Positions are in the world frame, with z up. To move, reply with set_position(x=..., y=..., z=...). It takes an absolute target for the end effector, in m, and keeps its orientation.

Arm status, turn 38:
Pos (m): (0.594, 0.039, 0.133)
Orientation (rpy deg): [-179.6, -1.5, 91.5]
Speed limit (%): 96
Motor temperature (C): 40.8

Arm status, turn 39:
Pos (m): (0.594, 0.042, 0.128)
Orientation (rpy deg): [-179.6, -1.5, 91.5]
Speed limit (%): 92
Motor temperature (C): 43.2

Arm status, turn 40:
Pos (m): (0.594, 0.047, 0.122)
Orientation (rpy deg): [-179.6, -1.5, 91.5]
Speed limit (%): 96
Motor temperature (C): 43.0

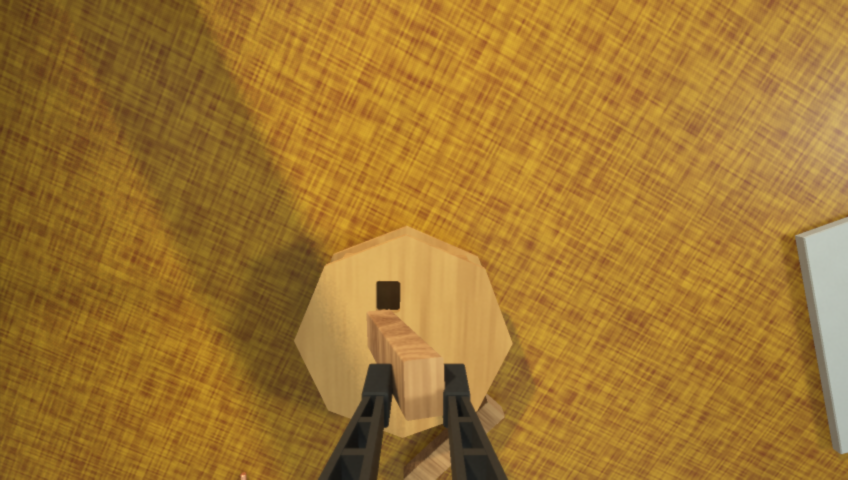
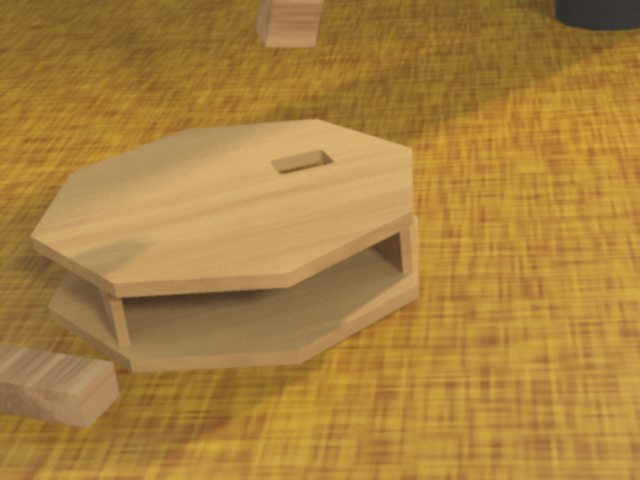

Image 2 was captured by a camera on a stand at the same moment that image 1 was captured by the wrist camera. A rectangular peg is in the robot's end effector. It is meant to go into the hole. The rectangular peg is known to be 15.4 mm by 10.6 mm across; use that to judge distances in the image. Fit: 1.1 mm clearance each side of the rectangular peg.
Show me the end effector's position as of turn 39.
(0.594, 0.042, 0.128)

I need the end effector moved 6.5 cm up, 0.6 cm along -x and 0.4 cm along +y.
set_position(x=0.588, y=0.051, z=0.187)
